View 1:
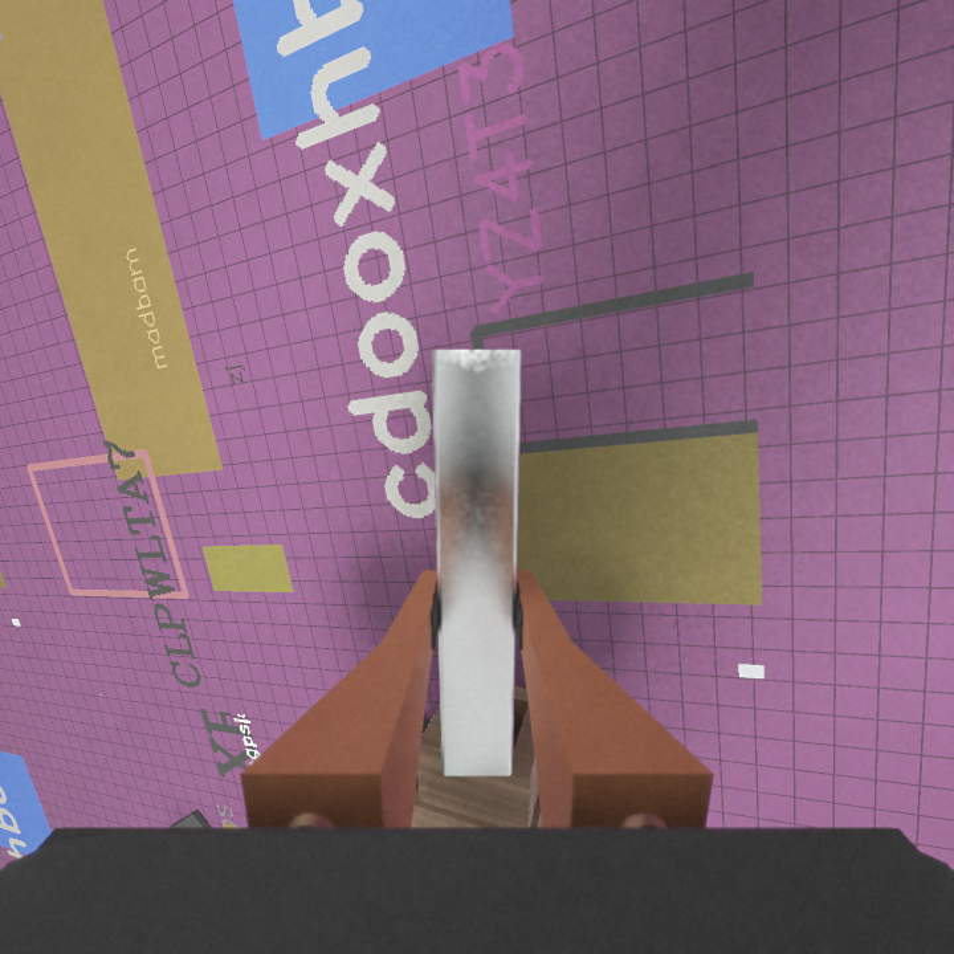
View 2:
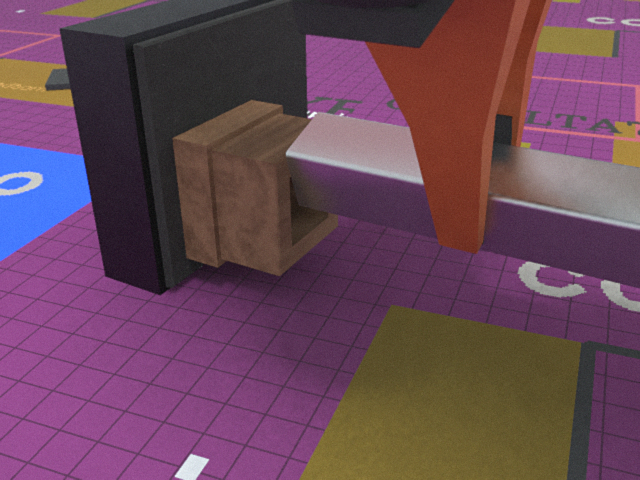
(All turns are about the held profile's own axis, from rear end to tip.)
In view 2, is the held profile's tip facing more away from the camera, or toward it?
Away
